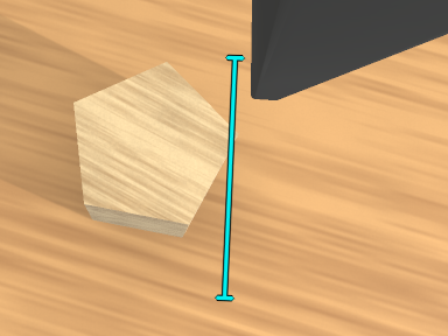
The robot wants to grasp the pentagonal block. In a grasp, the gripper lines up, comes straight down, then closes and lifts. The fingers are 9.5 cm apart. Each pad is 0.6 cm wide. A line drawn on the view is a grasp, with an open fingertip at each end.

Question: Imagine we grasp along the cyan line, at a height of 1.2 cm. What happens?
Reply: A finger catches its edge, and pushes it aside.
